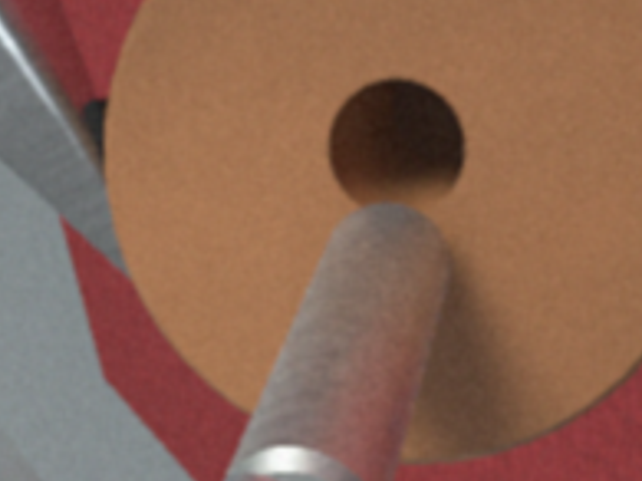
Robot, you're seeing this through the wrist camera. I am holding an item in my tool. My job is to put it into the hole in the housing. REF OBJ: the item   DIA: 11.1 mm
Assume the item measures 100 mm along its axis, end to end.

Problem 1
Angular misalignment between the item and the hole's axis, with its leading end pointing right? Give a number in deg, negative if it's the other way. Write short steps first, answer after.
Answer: Leading end at [389, 256]
30 mm back along its center line: [332, 420]
If it were straight, that would be at [294, 355]
The difference has a component of 40.0 px right
At about 13.15 px/mm, that's 40.0 / 13.15 = 3.0 mm
Its back end leans asin(3.0 / 30) = 6° that way, so its leading end points left
Answer: -6
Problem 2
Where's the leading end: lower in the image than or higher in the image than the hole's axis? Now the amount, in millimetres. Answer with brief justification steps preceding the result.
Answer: Leading end at [389, 256], hole at [395, 148]
Gap along the axis ≈ 1.3 mm
Pushed straight in, it lands at [393, 253]
Its miss has a component of 104.3 px down in the image
Scale that way ≈ 11.1 px/mm
Offset = 104.3 / 11.1 = 9.4 mm
Answer: Lower, 9.4 mm
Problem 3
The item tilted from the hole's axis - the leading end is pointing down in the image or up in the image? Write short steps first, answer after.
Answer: Leading end at [389, 256]
30 mm back along its center line: [332, 420]
If it were straight, that would be at [294, 355]
The difference has a component of 62.3 px down in the image
At about 12.65 px/mm, that's 62.3 / 12.65 = 4.9 mm
Its back end leans asin(4.9 / 30) = 9° that way, so its leading end points up in the image
Answer: Up
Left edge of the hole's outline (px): [327, 142]
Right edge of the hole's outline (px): [465, 154]
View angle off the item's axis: 25 degrees
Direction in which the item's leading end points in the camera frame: [0.31, -0.51, 0.80]
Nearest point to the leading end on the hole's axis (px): [392, 151]
